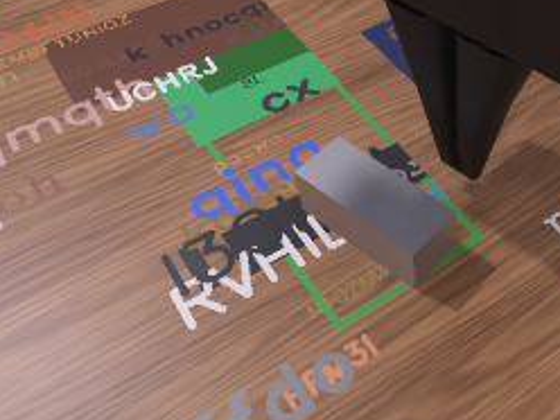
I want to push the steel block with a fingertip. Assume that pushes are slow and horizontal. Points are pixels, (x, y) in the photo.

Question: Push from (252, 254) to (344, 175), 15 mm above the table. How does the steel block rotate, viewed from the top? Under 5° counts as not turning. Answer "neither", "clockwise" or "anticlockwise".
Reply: clockwise
